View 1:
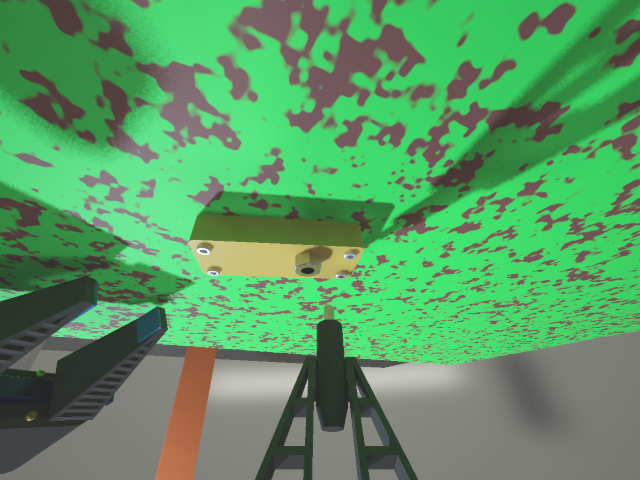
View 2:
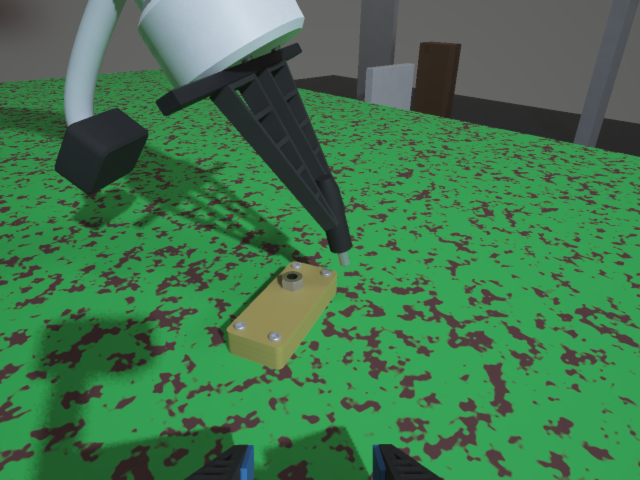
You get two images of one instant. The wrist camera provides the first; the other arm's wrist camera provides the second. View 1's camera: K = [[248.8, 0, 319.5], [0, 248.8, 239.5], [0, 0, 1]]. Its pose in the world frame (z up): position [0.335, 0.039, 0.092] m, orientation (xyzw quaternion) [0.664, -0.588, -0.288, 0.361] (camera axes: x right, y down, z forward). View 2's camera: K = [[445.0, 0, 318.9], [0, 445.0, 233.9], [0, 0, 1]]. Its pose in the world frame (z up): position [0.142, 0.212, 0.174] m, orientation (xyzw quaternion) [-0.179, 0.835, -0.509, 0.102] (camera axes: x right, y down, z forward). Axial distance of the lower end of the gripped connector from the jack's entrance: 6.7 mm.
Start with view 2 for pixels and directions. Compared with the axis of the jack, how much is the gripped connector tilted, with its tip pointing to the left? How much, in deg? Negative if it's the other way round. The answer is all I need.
-13.9
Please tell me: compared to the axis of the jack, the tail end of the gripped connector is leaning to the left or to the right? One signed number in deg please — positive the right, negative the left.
-13.9
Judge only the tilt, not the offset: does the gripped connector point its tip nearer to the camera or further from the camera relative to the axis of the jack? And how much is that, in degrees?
nearer, 1.3°
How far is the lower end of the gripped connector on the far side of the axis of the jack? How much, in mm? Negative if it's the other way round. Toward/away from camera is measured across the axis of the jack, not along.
+2.0
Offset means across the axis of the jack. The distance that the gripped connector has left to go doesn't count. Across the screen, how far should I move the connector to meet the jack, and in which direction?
29.1 mm to the left
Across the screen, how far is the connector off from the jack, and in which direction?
29.1 mm to the right
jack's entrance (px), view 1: [307, 270]
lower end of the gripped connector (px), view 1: [328, 306]
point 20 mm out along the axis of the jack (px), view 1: [308, 315]
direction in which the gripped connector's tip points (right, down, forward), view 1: [0.00, -0.66, 0.75]
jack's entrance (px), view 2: [292, 276]
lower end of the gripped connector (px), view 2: [345, 264]
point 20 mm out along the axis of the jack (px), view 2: [291, 244]
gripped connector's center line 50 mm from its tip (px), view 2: [324, 180]
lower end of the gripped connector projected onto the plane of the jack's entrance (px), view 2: [344, 275]
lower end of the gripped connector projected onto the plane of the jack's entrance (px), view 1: [328, 294]
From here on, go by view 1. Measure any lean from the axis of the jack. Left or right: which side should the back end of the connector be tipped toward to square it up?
Right
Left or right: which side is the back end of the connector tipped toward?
Left
